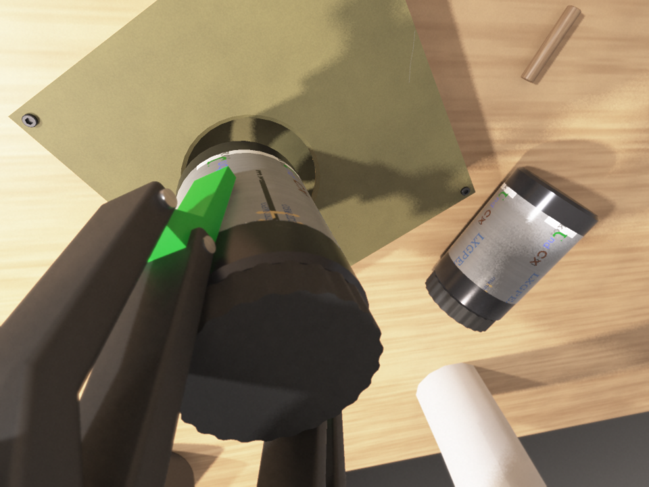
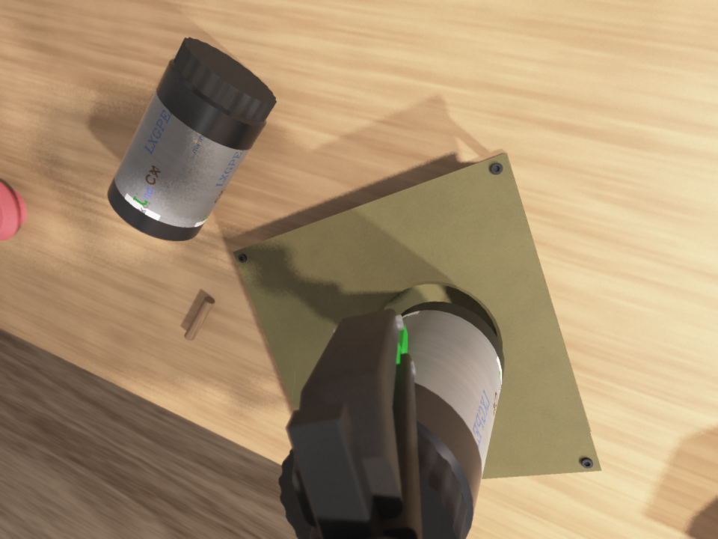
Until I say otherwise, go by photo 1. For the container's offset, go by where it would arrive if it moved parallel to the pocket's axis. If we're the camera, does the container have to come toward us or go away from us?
toward us
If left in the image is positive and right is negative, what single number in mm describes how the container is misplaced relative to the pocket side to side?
+7 mm
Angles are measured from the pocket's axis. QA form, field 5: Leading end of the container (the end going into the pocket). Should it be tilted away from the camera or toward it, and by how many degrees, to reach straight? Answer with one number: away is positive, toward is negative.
-3°
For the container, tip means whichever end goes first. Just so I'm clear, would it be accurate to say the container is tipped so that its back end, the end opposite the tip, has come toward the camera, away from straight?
Yes
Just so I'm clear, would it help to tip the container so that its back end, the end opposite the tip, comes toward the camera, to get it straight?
No
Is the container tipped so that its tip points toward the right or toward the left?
Its tip points toward the left.
